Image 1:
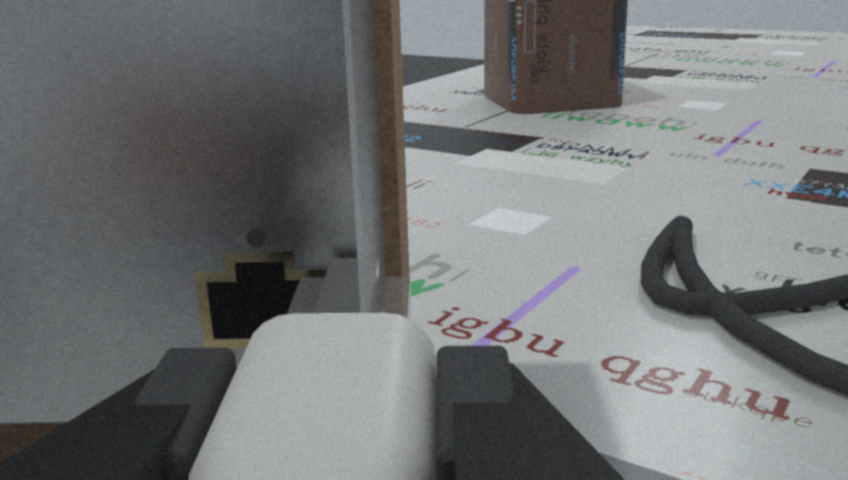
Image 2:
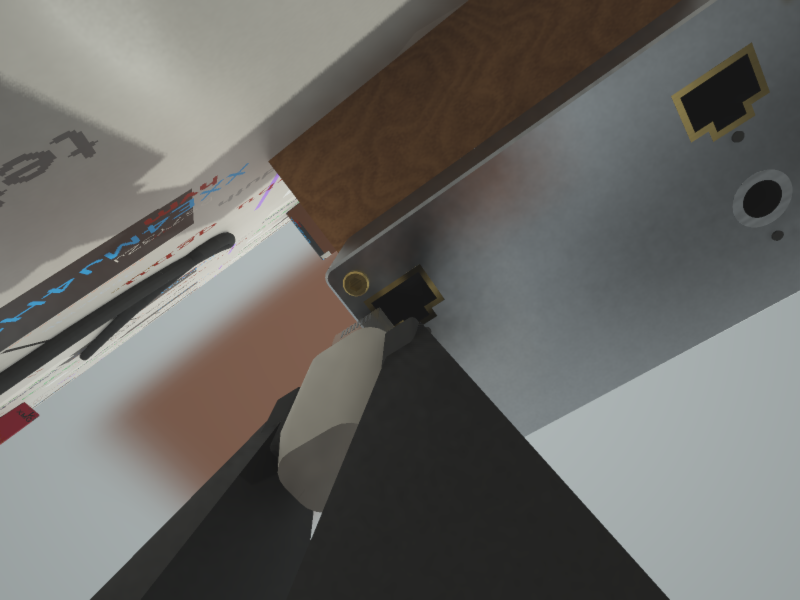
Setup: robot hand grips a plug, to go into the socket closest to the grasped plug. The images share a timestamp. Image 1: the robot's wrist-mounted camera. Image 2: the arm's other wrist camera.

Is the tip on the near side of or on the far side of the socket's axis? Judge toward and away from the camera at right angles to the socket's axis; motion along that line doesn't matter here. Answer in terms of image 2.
Far side

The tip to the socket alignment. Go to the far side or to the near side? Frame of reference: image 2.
Near side

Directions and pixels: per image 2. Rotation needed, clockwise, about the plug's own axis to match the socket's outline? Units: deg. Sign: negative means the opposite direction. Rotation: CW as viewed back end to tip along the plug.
-1
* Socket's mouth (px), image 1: (264, 309)
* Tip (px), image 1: (357, 304)
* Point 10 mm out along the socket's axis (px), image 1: (244, 353)
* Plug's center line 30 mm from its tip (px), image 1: (321, 476)
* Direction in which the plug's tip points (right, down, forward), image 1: [0.01, -0.34, 0.94]
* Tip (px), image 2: (366, 332)
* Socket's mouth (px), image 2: (404, 300)
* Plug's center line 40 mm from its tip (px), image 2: (337, 469)
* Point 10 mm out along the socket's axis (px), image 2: (403, 319)
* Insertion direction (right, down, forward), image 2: [0.01, -0.34, 0.94]
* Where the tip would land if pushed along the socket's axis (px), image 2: (367, 330)
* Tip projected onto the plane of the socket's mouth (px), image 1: (358, 299)
